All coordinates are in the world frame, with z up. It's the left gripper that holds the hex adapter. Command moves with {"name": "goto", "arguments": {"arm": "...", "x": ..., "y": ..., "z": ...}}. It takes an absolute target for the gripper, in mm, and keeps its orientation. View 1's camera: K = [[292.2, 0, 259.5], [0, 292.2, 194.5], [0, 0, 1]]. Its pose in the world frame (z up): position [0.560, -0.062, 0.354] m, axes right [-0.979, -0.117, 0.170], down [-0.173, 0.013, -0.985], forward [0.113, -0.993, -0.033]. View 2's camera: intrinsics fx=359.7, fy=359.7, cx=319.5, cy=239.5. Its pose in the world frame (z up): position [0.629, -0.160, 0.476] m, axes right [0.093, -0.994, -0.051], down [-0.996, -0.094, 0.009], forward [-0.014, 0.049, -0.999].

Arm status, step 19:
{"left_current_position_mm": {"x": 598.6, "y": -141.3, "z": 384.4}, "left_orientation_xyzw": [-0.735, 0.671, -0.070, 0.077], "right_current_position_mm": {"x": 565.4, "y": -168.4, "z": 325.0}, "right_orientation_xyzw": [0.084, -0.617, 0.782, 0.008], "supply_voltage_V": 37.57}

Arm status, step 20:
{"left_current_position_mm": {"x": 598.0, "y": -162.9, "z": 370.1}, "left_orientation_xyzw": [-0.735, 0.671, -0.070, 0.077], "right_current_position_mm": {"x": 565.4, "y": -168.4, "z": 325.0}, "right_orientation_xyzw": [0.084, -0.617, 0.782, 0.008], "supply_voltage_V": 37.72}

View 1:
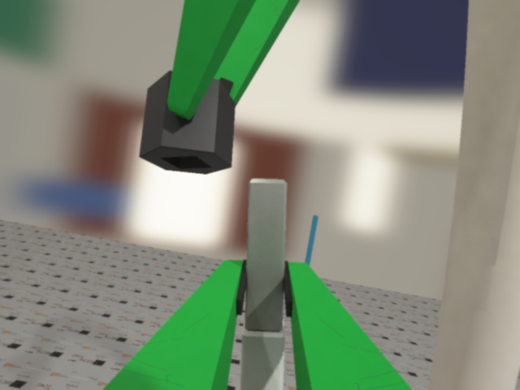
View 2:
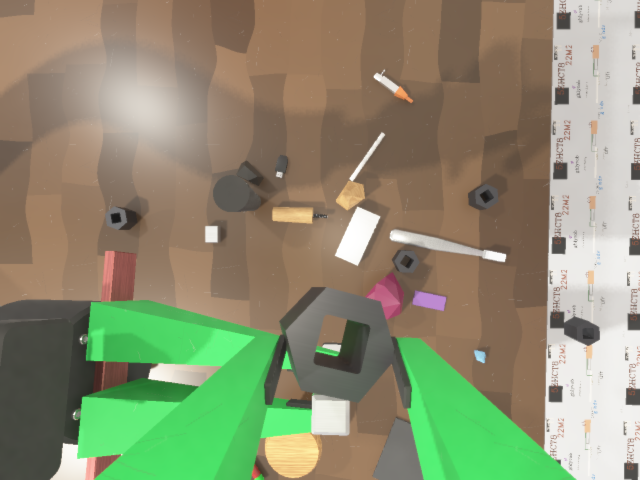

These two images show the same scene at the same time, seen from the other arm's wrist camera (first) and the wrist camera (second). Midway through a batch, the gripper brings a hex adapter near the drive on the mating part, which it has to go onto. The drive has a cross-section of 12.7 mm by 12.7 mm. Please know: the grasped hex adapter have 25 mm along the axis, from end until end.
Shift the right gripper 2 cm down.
{"name": "goto", "arguments": {"arm": "right", "x": 565.4, "y": -168.4, "z": 305.0}}
